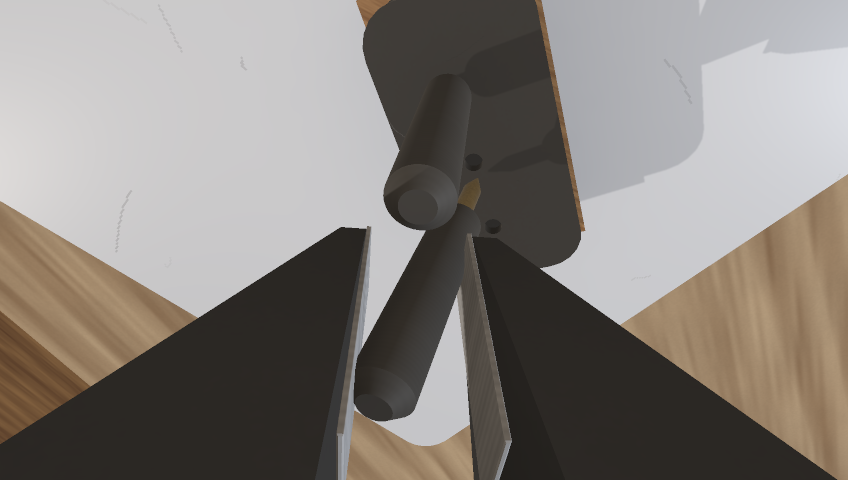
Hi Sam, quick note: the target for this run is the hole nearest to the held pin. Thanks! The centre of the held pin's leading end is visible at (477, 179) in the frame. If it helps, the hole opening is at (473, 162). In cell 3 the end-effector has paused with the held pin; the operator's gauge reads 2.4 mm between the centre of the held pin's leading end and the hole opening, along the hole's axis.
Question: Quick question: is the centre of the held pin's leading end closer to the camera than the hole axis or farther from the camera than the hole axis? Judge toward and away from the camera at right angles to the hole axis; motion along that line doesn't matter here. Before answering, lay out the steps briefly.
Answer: Tip at (477, 179), hole at (473, 162)
Gap along the axis ≈ 2.4 mm
Pushed straight in, it lands at (477, 174)
Its miss has a component of 11.3 px farther from the camera
Scale that way ≈ 4.48 px/mm
Offset = 11.3 / 4.48 = 2.5 mm
=> Farther

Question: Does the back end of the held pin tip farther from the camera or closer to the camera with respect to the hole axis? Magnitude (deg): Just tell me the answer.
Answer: Farther, 1°

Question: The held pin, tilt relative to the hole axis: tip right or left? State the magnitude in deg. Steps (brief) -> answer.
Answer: Tip at (477, 179)
50 mm back along its center line: (394, 361)
If it were straight, that would be at (463, 370)
The difference has a component of 69.8 px left
At about 8.49 px/mm, that's 69.8 / 8.49 = 8.2 mm
Its back end leans asin(8.2 / 50) = 9° that way, so its tip points right
=> Right, 9°

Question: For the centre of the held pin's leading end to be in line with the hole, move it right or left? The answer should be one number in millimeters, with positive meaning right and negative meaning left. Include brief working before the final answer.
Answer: Tip at (477, 179), hole at (473, 162)
Gap along the axis ≈ 2.4 mm
Pushed straight in, it lands at (477, 174)
Its miss has a component of 5.0 px right
Scale that way ≈ 4.9 px/mm
Offset = 5.0 / 4.9 = 1.0 mm
=> -1.0
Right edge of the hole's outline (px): (482, 163)
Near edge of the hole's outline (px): (474, 153)
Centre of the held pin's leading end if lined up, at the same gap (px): (473, 167)
